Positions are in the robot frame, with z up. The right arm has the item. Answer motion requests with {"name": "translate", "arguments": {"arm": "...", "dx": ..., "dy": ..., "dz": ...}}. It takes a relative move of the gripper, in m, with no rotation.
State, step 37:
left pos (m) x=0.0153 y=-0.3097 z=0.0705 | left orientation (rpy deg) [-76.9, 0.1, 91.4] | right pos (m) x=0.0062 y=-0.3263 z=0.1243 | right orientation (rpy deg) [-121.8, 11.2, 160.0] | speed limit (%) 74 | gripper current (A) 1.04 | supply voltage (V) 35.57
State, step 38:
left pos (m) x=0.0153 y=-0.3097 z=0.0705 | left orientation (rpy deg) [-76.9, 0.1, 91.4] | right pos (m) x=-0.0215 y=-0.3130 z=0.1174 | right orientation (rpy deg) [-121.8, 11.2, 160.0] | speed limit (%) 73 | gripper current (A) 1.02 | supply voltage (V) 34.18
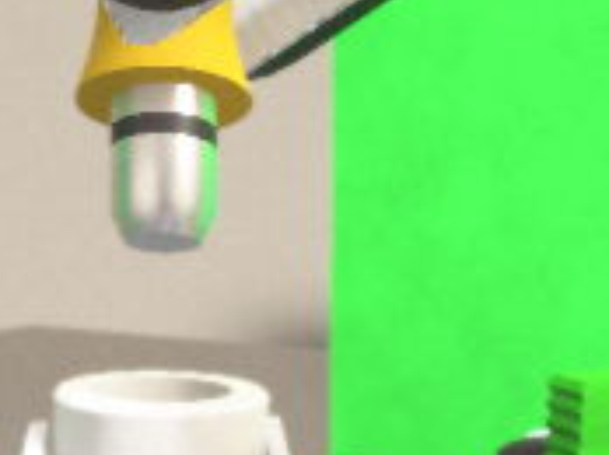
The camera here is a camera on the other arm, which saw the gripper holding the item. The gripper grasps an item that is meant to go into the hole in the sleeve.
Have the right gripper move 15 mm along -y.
{"name": "translate", "arguments": {"arm": "right", "dx": 0.0000, "dy": -0.0150, "dz": 0.0000}}
